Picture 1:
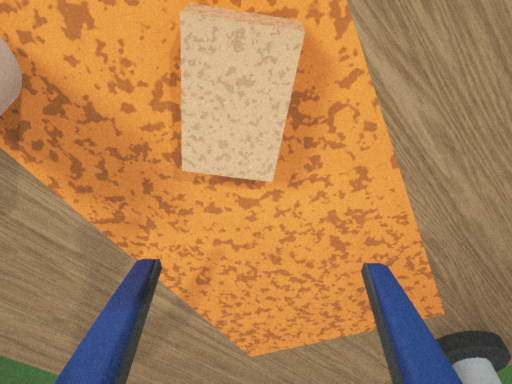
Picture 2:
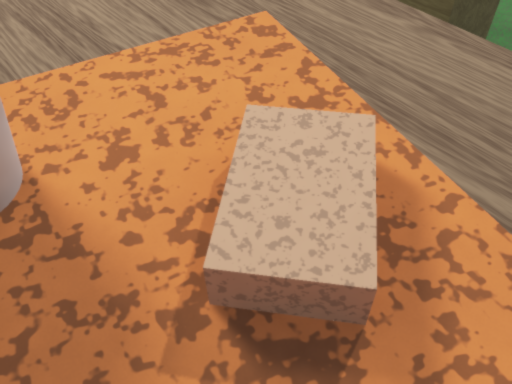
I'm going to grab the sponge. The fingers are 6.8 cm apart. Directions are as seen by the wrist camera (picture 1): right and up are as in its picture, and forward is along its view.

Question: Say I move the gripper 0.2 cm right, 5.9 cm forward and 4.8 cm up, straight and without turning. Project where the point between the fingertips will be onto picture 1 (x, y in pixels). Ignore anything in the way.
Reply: (262, 148)

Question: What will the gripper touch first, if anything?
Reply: Nothing

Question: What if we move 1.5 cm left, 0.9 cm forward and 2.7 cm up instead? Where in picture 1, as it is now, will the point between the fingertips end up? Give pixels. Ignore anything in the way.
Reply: (219, 184)

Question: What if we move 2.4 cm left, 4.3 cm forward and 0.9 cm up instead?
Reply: (210, 223)

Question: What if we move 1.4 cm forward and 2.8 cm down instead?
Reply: (260, 329)

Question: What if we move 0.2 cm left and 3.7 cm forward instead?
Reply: (256, 245)
